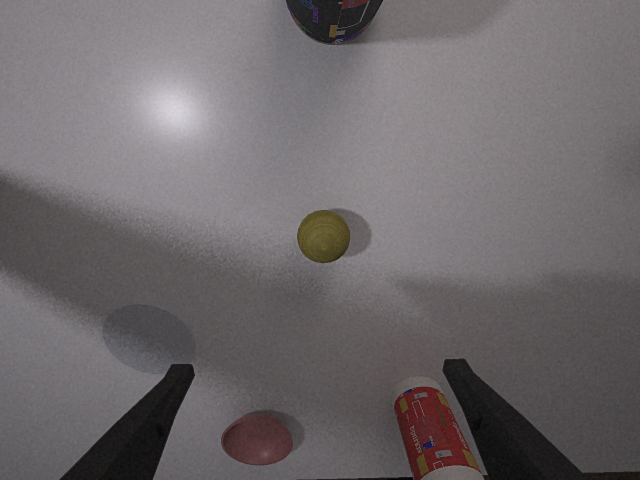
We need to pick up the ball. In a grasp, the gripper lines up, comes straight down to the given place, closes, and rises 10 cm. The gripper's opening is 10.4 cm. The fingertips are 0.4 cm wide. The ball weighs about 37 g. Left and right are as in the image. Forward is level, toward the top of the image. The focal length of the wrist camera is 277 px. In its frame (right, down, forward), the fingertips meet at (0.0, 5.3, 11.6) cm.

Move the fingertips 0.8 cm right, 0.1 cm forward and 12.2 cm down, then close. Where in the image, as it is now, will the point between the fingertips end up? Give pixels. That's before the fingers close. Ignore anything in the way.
(326, 247)

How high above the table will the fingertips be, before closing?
5.4 cm

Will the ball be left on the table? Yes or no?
Yes

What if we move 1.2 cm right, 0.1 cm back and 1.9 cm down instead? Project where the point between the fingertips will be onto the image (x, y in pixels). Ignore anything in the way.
(343, 337)

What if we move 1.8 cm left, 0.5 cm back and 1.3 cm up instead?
(272, 406)

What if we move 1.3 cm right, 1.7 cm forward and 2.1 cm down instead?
(346, 303)

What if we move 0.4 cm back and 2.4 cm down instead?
(318, 333)
